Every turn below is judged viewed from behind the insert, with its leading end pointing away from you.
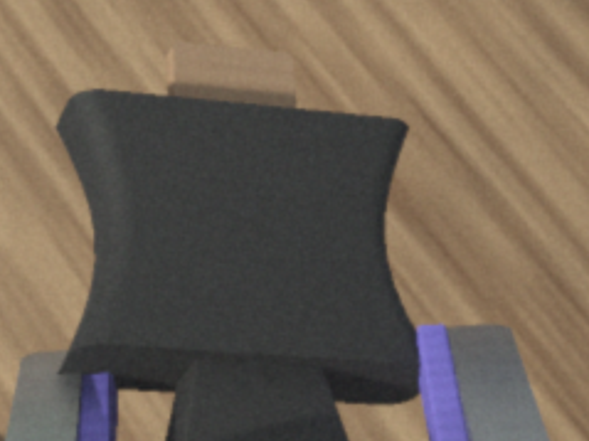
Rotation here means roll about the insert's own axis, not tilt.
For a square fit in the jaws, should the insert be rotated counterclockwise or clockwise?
Counterclockwise
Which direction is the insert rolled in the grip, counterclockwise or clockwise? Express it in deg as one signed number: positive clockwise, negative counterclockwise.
19.2
